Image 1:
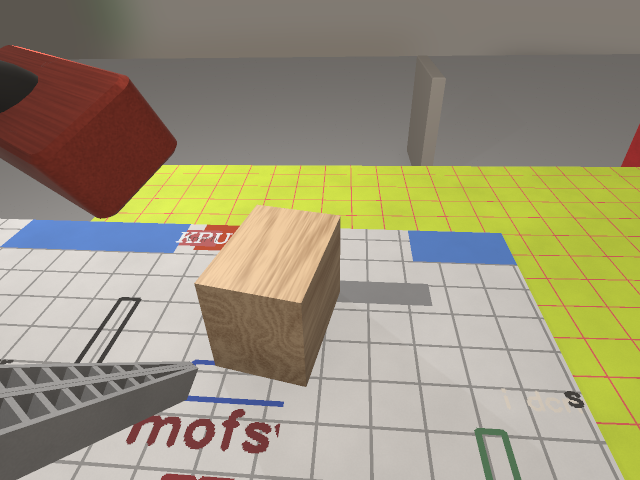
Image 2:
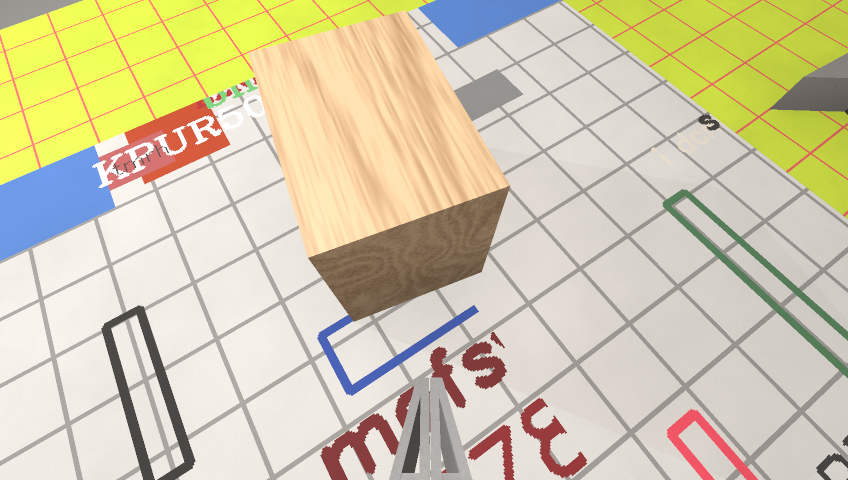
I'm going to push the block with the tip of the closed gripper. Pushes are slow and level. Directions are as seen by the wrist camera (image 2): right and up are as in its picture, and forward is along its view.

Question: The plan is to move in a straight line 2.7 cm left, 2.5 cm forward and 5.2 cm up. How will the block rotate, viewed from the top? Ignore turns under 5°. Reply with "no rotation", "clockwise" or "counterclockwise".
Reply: clockwise

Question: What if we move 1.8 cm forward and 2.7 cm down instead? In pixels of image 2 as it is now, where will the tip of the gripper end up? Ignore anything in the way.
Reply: (428, 459)

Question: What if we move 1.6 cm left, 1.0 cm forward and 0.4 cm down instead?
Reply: (377, 400)

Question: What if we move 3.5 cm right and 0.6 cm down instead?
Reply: (554, 419)

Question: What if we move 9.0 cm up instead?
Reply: (429, 78)
